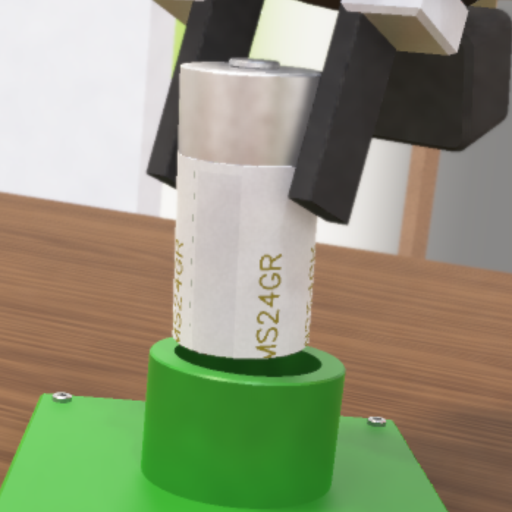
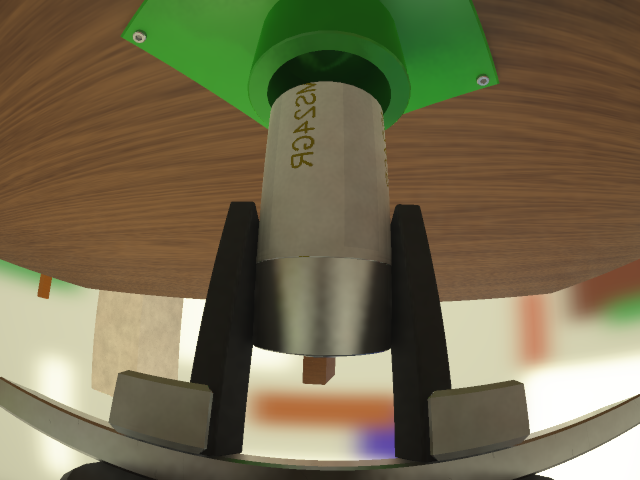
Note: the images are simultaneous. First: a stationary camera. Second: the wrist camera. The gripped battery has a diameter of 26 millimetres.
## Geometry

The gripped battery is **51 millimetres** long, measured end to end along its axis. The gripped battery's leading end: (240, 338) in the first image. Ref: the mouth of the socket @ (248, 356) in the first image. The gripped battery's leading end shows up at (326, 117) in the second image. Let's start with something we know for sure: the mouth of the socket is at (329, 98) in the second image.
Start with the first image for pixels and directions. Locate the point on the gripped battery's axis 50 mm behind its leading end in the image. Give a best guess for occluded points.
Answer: (254, 67)
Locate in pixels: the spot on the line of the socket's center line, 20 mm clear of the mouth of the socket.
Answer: (258, 254)
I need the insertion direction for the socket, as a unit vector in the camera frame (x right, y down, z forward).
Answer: [-0.10, 0.96, 0.27]
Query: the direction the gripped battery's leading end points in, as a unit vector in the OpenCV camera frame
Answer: [-0.06, 0.94, 0.34]
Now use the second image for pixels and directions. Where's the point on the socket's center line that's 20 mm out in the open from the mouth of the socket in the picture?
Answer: (328, 170)
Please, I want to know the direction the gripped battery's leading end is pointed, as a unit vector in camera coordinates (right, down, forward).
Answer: [0.03, -0.97, 0.24]
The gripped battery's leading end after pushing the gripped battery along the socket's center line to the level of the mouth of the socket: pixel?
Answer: (326, 105)
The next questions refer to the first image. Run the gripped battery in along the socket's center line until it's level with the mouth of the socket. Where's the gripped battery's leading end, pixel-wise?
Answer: (238, 357)
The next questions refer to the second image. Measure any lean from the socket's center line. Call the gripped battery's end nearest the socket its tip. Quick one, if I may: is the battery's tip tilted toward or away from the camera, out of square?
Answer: Toward
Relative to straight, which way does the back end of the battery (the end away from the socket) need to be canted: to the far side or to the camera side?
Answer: Camera side
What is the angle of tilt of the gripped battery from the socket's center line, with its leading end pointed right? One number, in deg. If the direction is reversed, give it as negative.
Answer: -0.1
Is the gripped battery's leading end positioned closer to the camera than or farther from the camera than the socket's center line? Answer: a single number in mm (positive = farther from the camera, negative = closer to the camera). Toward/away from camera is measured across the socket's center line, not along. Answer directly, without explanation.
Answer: 2.5
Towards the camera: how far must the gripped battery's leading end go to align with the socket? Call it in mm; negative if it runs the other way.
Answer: 2.5
